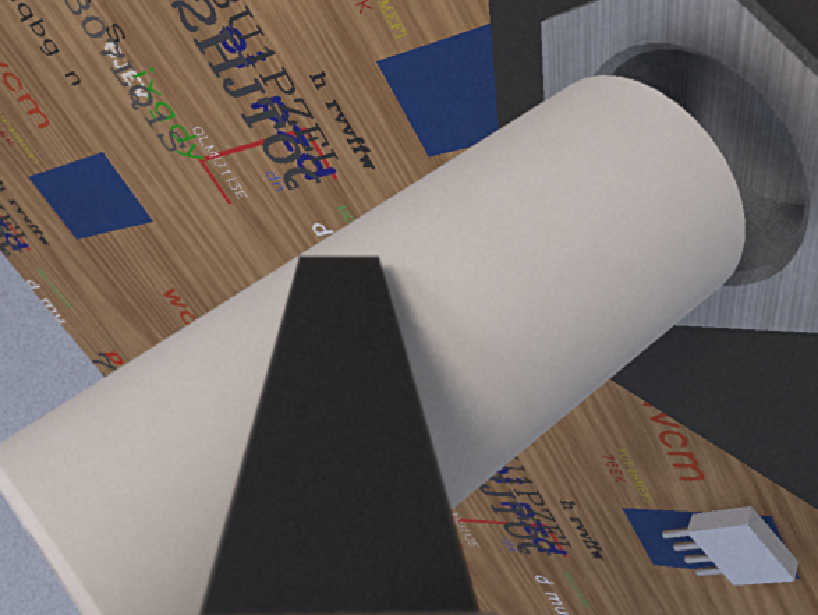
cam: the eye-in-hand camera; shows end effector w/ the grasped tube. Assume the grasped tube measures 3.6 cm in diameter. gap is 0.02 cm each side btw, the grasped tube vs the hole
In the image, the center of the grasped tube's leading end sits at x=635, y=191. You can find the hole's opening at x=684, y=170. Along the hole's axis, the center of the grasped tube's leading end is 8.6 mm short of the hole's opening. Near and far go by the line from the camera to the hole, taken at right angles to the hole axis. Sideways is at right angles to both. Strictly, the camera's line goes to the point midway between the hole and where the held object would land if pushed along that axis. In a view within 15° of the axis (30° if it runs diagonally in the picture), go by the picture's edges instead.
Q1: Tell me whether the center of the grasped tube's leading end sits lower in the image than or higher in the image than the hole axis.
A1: Higher
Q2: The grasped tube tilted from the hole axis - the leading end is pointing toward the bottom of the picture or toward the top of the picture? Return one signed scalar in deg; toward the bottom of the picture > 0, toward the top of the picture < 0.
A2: 0.0
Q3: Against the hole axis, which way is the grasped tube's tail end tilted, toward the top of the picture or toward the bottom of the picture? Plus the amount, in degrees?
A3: 0.0 deg
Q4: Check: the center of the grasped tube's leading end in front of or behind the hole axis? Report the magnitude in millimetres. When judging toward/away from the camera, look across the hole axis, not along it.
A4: 1 mm behind
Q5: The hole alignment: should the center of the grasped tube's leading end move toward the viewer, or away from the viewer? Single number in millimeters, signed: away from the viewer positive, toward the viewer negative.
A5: -1
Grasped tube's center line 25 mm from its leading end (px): x=514, y=278
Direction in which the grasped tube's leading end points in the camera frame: [0.76, -0.51, 0.41]
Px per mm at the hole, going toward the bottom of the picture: 6.8
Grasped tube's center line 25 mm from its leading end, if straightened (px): x=514, y=278
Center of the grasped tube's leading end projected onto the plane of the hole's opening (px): x=672, y=164
